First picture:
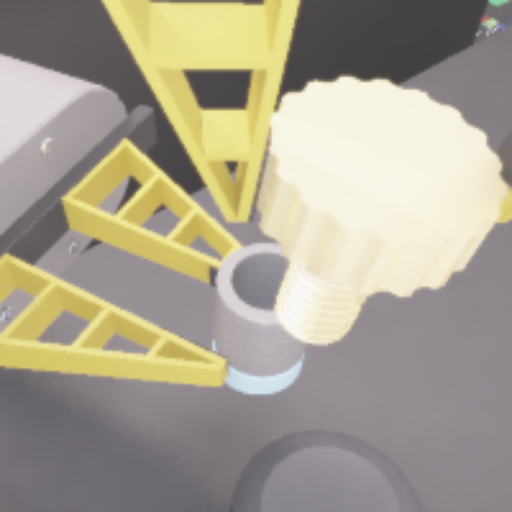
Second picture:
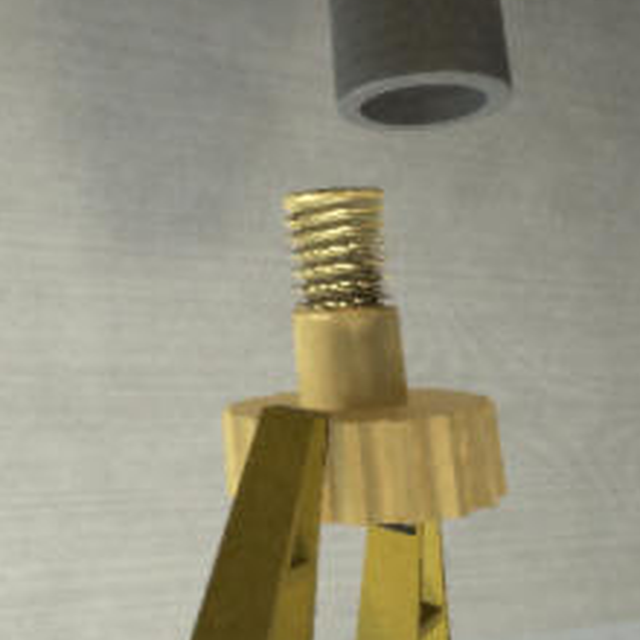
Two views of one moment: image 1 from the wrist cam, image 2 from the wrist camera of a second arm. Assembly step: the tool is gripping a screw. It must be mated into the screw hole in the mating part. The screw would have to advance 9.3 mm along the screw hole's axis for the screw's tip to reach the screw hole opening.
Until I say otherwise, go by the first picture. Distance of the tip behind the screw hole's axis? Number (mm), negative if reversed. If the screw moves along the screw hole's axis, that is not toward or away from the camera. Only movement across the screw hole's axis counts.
-14

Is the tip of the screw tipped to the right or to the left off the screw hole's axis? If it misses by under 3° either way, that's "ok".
Left

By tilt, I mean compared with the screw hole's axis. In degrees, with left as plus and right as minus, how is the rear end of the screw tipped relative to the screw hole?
-7°

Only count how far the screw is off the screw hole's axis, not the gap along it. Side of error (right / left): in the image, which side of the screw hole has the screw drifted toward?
Right
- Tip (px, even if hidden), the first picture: (312, 314)
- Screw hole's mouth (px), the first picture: (269, 280)
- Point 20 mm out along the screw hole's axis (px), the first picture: (279, 218)
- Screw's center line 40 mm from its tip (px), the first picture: (381, 164)
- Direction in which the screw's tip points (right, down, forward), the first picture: [-0.12, 0.57, 0.81]
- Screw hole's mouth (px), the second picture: (422, 106)
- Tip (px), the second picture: (332, 193)
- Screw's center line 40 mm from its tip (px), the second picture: (360, 472)
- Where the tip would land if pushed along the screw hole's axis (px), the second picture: (329, 136)
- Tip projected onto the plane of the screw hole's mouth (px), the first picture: (305, 340)
